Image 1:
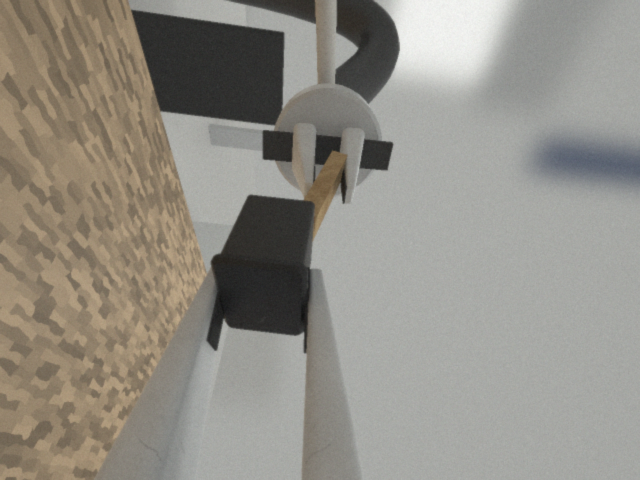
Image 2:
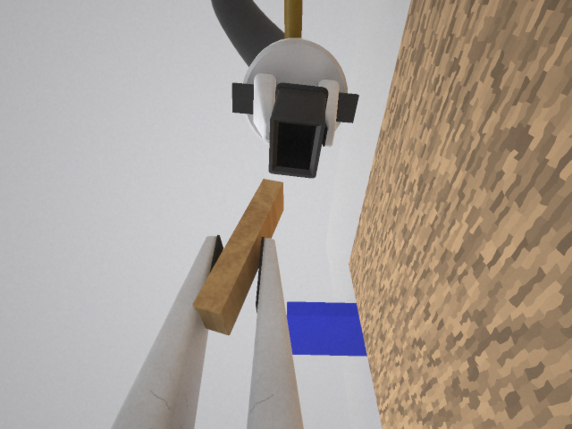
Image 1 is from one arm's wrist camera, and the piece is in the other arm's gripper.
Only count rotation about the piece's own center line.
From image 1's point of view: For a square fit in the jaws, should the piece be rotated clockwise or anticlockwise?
anticlockwise
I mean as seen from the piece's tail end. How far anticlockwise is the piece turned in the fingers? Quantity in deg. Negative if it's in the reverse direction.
3
